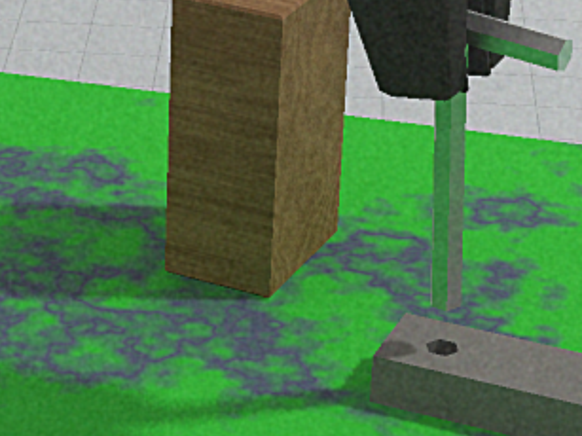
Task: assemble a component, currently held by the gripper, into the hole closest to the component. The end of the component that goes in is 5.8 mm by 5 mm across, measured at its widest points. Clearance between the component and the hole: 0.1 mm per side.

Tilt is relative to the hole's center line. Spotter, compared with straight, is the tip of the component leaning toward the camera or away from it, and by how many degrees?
Away from the camera, 10.1°
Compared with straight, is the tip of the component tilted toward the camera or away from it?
The tip is tilted 10.1° away from the camera.
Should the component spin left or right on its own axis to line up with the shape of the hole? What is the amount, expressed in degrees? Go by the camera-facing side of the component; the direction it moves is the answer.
right, 9.0°
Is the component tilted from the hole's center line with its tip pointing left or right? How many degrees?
right, 2.7°
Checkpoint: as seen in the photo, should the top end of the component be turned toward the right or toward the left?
right
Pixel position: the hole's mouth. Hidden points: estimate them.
[442, 347]
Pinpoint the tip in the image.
[446, 302]
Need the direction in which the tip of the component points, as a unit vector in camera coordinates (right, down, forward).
[0.03, 0.80, 0.60]
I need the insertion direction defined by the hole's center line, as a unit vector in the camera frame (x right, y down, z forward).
[-0.04, 0.89, 0.46]
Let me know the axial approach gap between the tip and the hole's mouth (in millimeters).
9.0 mm
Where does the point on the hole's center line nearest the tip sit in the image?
[446, 302]
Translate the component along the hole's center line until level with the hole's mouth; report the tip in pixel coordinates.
[442, 347]
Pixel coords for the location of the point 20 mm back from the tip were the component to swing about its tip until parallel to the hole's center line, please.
[454, 198]
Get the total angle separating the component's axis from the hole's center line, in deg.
10.4°
